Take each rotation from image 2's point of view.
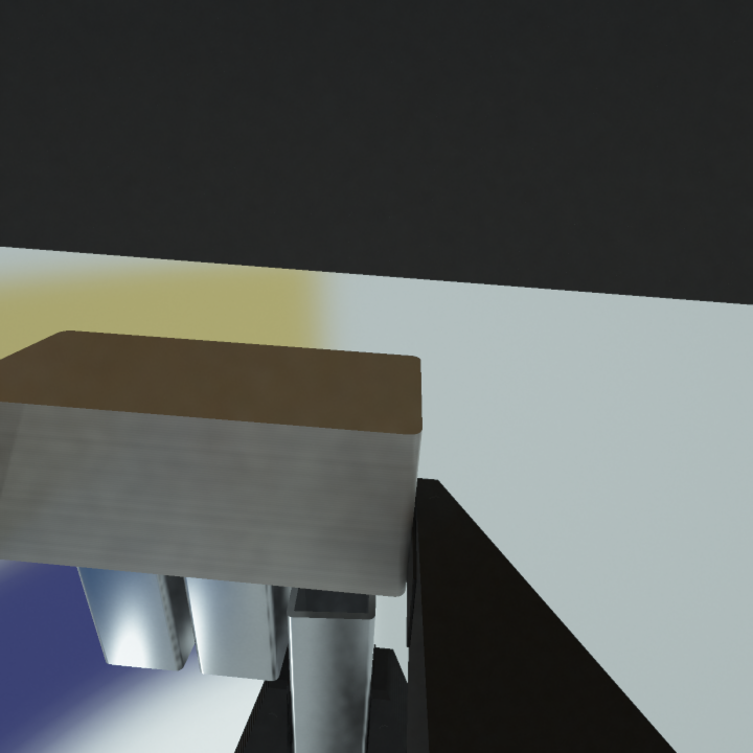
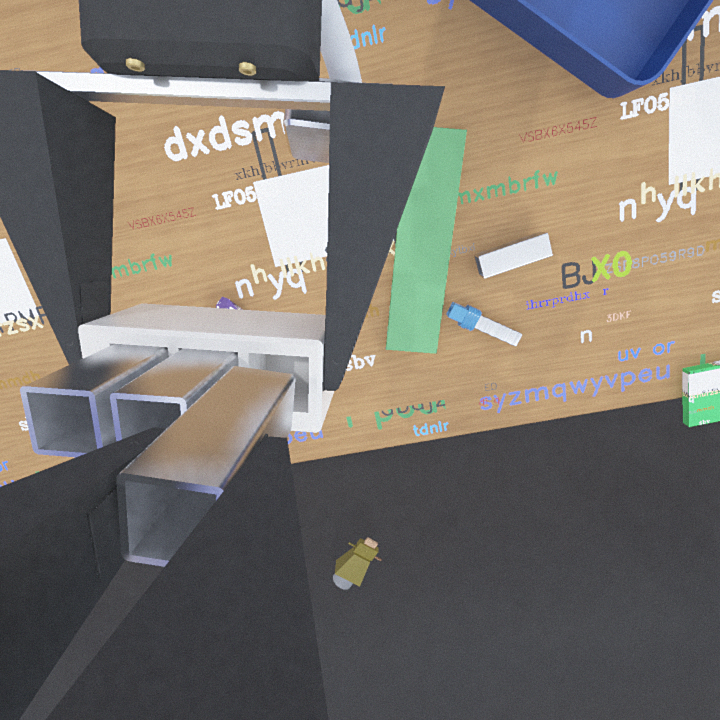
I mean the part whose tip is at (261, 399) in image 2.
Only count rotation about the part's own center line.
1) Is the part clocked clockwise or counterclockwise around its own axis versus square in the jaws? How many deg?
4° clockwise
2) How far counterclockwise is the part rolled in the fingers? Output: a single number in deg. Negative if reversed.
-4
